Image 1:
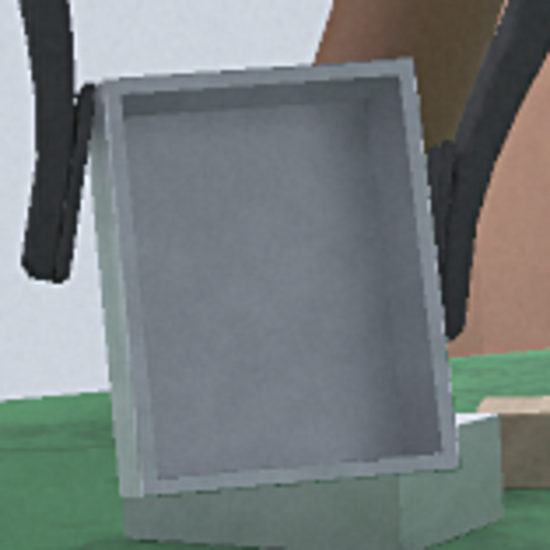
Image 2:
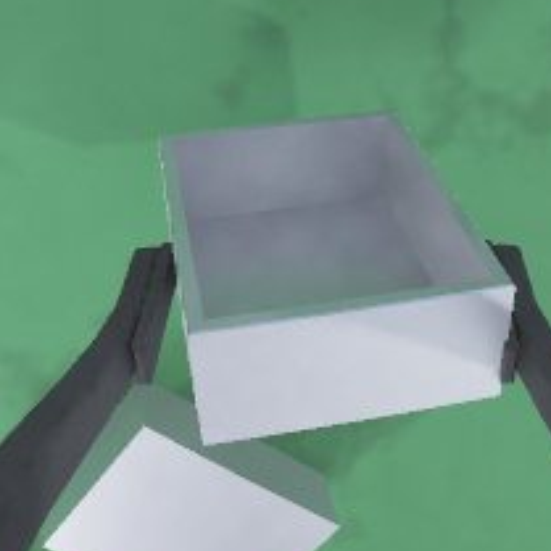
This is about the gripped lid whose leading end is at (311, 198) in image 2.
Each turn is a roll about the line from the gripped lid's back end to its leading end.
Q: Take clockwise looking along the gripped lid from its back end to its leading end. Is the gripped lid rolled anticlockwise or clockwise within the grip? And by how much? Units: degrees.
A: Clockwise, 13°
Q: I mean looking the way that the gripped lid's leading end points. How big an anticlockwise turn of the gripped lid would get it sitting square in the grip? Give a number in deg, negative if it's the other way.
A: +13
